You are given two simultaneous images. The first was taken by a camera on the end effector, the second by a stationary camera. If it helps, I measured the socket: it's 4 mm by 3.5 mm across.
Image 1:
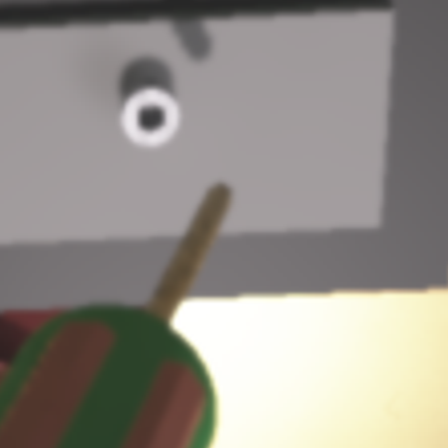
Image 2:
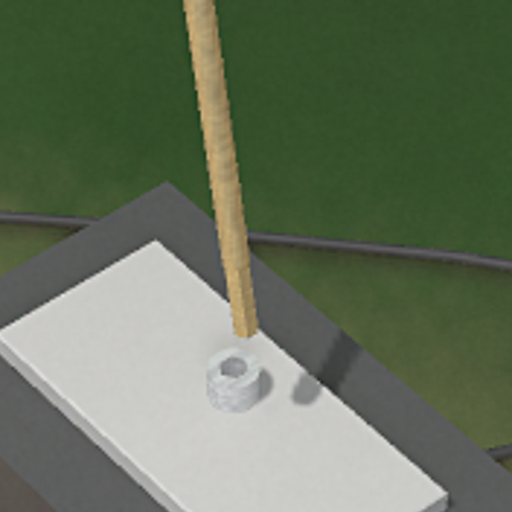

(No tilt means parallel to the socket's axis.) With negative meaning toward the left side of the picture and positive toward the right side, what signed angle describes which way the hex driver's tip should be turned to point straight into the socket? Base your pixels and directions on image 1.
-13.4°

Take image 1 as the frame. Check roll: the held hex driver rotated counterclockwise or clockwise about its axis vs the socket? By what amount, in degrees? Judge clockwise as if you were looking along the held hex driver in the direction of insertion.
Can't tell exactly from this view: probably between 15.0° clockwise and 16.0° counterclockwise. I'd look again from closer, or from another side.

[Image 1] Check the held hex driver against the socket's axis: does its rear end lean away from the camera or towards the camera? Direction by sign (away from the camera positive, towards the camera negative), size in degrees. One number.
-4.6

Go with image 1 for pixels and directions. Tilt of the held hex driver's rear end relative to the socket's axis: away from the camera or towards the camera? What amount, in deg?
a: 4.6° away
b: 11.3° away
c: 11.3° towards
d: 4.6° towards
d

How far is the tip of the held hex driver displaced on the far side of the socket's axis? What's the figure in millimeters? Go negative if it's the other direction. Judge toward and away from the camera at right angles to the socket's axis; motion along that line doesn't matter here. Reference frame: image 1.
6
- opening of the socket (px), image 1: (150, 117)
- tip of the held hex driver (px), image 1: (220, 195)
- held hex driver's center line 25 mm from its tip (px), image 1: (182, 270)
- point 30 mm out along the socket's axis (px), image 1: (164, 205)
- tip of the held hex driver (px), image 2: (246, 331)
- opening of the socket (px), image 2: (233, 367)
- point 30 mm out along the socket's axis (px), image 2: (236, 195)
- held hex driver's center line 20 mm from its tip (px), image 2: (226, 191)
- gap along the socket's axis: 15 mm
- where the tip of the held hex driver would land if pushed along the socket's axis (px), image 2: (244, 417)
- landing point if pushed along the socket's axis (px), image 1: (210, 151)
